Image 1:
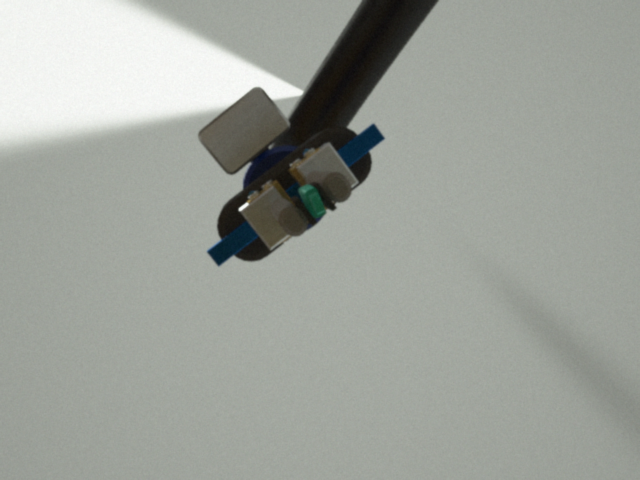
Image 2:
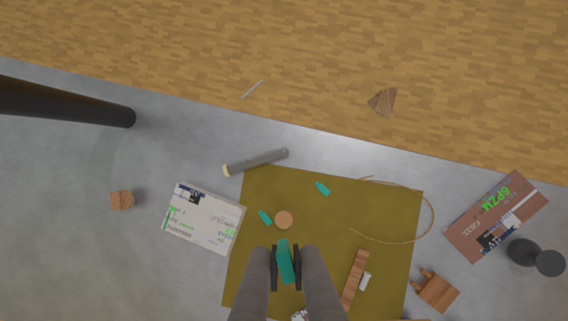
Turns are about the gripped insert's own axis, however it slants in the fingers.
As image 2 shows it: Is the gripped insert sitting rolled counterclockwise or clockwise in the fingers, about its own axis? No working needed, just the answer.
Counterclockwise
